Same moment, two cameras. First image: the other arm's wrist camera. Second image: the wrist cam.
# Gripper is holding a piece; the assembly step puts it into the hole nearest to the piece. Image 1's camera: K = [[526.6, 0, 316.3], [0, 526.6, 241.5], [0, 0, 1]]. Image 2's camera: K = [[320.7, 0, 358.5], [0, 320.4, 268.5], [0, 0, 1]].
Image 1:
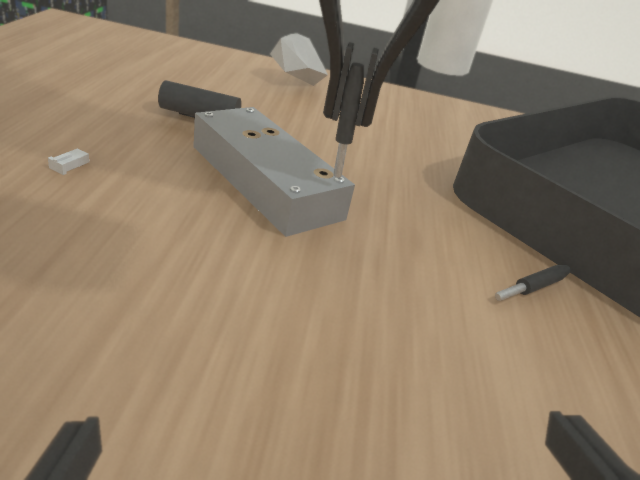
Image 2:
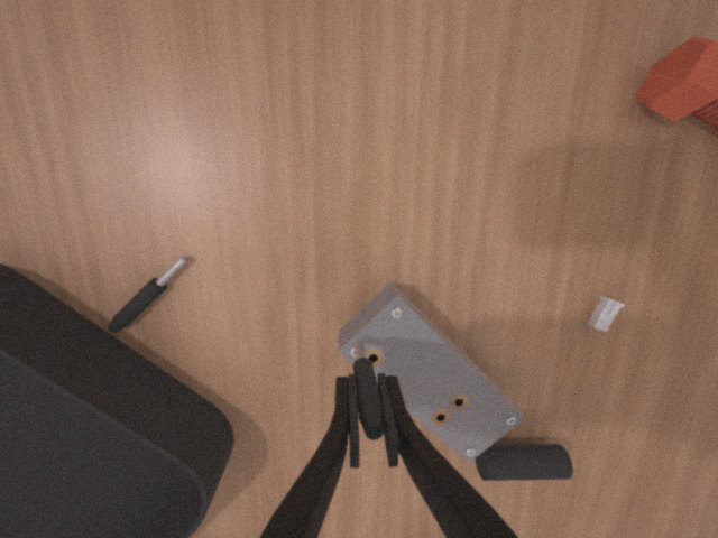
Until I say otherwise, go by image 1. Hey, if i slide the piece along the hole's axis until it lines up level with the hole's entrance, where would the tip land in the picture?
(334, 186)

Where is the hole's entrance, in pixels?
(323, 173)

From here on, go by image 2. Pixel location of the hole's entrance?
(373, 358)

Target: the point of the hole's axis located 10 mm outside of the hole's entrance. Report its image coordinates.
(375, 370)

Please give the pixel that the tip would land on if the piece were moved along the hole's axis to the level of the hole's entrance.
(358, 337)

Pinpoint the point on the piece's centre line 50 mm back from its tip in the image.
(373, 428)

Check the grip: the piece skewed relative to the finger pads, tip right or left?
left

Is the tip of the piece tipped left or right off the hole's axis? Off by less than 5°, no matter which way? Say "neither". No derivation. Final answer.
neither

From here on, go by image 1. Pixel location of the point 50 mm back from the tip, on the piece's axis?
(357, 68)

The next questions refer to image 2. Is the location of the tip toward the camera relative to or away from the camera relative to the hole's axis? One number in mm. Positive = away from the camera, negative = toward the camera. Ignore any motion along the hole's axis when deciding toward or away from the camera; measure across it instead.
-11

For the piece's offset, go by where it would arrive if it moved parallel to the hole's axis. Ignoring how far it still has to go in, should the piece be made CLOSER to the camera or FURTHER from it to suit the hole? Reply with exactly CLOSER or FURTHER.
FURTHER

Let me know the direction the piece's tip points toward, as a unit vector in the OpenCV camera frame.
[-0.08, -0.26, 0.96]

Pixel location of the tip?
(358, 343)

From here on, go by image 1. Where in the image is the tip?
(337, 176)

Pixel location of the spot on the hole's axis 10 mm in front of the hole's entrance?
(327, 154)

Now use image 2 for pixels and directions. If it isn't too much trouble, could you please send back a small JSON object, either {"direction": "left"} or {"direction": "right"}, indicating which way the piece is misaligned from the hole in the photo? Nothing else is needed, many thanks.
{"direction": "left"}

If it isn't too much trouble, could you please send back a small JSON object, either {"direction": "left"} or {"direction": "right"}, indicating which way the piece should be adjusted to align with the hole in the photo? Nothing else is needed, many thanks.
{"direction": "right"}

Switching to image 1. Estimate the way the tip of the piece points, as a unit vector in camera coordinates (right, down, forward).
[-0.14, 0.81, 0.57]
